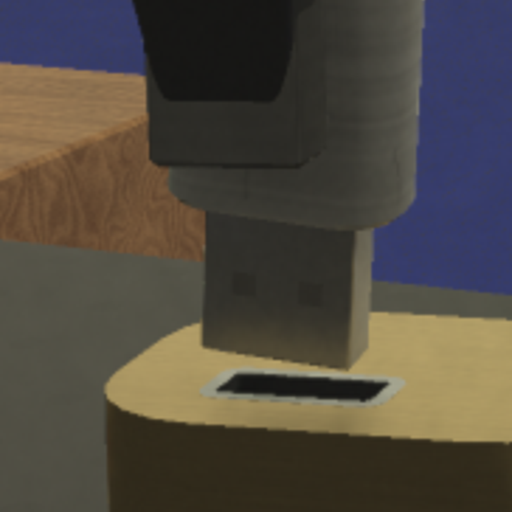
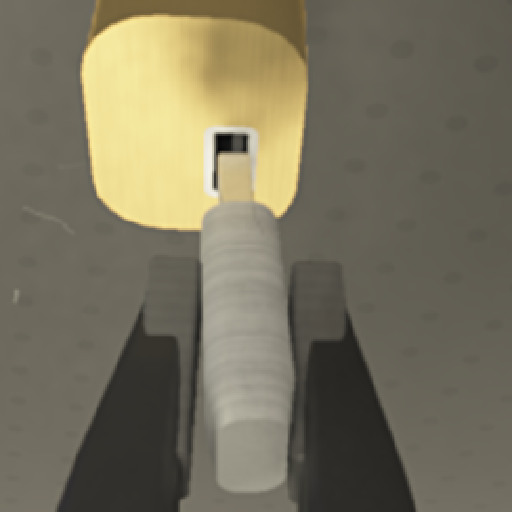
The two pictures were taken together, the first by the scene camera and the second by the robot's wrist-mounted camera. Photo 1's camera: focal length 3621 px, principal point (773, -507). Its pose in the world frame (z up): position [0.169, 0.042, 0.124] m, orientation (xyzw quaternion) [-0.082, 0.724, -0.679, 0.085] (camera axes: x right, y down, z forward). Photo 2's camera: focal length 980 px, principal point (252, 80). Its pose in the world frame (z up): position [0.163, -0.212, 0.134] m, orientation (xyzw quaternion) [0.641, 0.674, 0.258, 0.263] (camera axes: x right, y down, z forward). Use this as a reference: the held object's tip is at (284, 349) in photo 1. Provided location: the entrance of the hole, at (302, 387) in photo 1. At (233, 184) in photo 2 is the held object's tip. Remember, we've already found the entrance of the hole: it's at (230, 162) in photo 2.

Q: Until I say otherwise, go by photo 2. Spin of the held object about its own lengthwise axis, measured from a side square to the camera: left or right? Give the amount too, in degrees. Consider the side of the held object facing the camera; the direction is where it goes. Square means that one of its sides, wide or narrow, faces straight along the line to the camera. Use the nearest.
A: 3° right
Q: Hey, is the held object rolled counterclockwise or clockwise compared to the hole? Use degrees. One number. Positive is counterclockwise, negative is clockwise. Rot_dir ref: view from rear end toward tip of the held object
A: 1
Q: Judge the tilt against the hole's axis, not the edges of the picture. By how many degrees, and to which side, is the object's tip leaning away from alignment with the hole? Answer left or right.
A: 5 degrees, left
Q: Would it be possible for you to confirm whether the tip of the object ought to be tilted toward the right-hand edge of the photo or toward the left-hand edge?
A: It ought to be tilted toward the right-hand edge.
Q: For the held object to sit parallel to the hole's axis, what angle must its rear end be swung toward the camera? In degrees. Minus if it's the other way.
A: -6
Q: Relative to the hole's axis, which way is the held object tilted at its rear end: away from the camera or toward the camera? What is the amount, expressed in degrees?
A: 6° toward
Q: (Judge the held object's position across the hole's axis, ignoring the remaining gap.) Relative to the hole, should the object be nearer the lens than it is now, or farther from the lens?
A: Nearer
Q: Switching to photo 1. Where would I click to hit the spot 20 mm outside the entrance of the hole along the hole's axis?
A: (297, 128)
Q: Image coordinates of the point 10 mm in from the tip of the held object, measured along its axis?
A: (289, 224)
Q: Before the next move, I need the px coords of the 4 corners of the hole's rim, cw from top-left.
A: (212, 392), (237, 372), (392, 382), (369, 402)
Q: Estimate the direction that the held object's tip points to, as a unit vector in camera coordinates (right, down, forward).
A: [-0.06, 0.98, 0.16]
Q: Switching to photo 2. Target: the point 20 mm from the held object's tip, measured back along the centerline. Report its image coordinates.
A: (241, 295)
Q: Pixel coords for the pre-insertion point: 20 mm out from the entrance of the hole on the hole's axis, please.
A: (224, 278)
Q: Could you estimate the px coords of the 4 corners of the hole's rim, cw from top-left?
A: (213, 131), (250, 133), (246, 192), (212, 190)
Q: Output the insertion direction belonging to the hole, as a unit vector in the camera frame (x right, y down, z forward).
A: [0.02, -0.68, 0.73]
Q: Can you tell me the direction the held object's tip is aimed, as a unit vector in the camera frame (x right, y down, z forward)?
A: [-0.06, -0.61, 0.79]
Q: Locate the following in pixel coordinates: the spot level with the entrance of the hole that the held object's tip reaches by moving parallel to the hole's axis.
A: (234, 168)
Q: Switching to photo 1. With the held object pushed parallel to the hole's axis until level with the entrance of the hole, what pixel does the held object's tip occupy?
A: (285, 388)
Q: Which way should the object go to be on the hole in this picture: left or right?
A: right
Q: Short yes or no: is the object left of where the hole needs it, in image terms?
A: Yes
